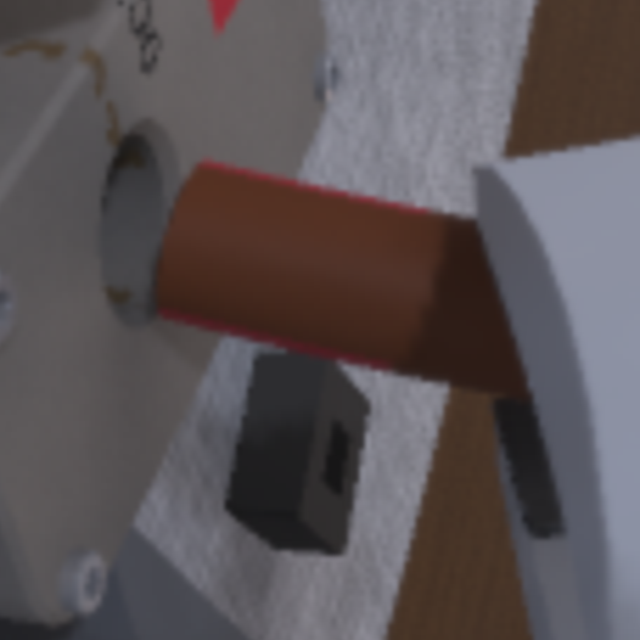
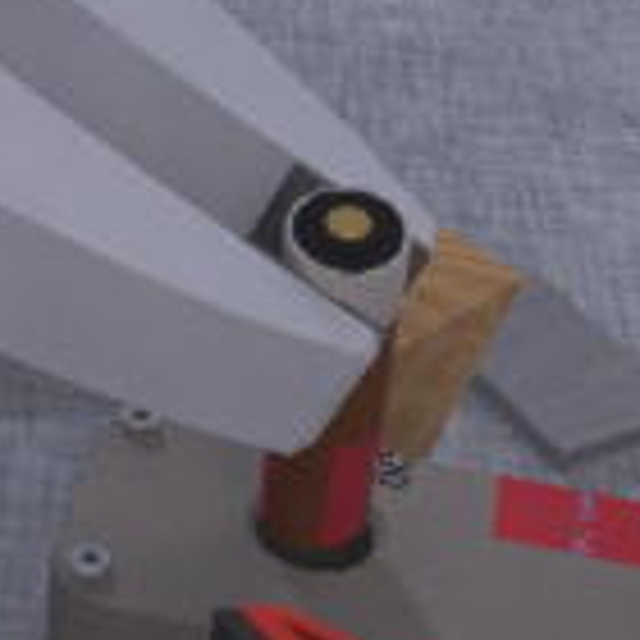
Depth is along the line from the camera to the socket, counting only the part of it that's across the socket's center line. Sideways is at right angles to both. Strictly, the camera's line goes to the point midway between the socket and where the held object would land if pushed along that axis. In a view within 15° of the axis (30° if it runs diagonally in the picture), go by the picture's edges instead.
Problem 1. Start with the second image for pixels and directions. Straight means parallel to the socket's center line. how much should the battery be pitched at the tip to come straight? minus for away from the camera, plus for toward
+13°
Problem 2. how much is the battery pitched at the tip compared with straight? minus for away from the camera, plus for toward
-13°
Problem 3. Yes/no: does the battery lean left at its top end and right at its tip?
yes
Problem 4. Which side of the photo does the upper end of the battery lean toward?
The left.
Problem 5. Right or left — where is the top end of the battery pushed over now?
It is pushed over to the left.
